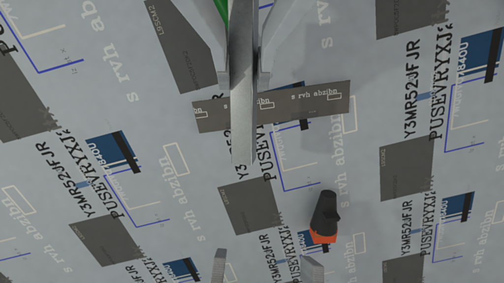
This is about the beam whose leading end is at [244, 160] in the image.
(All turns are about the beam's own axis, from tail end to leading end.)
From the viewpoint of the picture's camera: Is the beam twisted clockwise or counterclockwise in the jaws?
Clockwise
